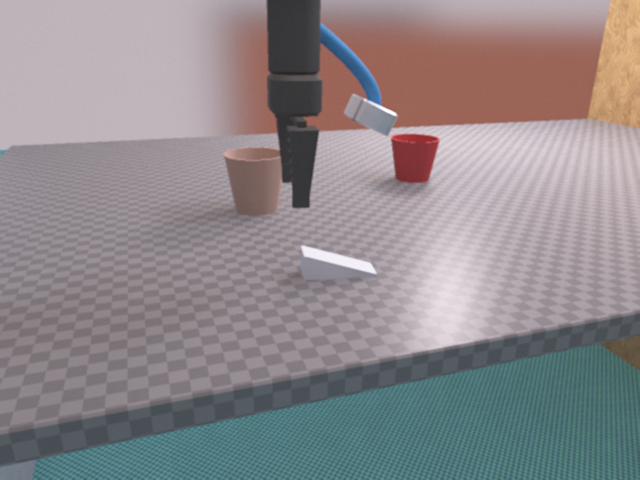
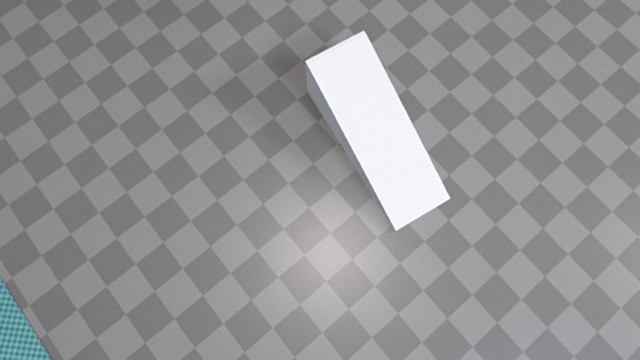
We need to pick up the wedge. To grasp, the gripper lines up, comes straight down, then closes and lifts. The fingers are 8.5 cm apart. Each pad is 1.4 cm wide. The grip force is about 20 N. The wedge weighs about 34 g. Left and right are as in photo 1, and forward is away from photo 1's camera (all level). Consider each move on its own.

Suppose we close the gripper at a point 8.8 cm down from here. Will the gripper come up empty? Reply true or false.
true

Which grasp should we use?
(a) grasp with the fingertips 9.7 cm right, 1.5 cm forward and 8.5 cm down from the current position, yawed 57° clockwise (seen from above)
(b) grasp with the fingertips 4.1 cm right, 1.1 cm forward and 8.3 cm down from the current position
(b)

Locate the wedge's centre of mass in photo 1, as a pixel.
(328, 265)
